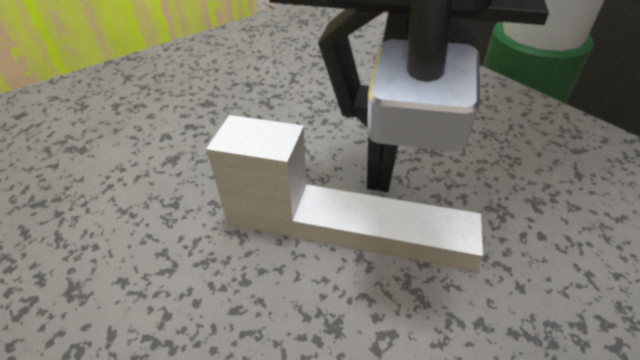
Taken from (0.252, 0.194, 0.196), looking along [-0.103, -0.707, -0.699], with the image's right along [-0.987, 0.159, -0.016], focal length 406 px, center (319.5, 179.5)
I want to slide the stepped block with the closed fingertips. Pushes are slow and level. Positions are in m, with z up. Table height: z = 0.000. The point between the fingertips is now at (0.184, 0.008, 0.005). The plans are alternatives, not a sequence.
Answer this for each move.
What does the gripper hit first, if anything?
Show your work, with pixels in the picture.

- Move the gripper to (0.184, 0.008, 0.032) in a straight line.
Path of the gripper's tip: (379, 178) to (383, 148)
Height above the table: 0.005 m to 0.032 m
Nothing is in the way.
Answer: Nothing

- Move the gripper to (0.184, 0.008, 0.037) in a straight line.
Path of the gripper's tip: (379, 178) to (384, 142)
Height above the table: 0.005 m to 0.037 m
Nothing is in the way.
Answer: Nothing

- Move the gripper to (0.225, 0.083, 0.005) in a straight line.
Path of the gripper's tip: (379, 178) to (342, 286)
Height above the table: 0.005 m to 0.005 m
After 0.015 m, a finger hits the stepped block at (371, 206).
Answer: The stepped block

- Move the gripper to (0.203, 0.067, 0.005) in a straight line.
Path of the gripper's tip: (379, 178) to (374, 254)
Height above the table: 0.005 m to 0.005 m
After 0.015 m, a finger hits the stepped block at (375, 207).
Answer: The stepped block

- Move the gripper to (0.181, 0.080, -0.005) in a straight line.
Path of the gripper's tip: (379, 178) to (418, 279)
Height above the table: 0.005 m to -0.005 m
After 0.016 m, a finger hits the stepped block at (384, 211).
Answer: The stepped block
